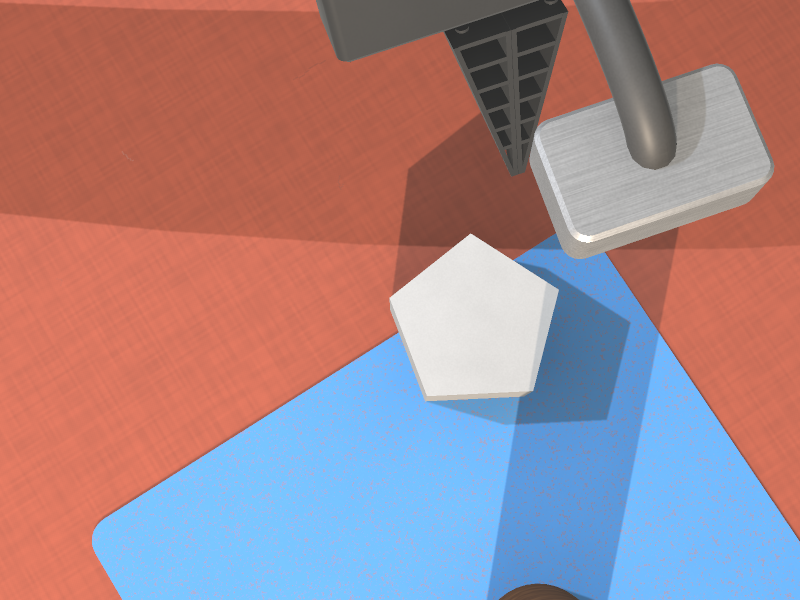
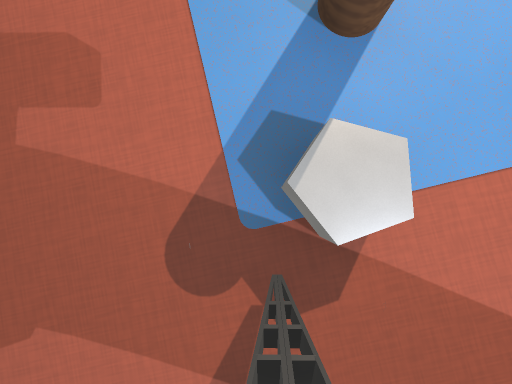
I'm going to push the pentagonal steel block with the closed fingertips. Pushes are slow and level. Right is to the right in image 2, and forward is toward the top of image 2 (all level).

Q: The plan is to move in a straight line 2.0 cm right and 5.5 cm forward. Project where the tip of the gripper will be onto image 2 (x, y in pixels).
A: (308, 189)

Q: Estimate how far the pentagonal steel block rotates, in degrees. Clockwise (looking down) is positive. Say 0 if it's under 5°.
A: 13

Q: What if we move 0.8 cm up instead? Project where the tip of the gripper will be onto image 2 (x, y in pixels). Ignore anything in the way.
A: (277, 282)
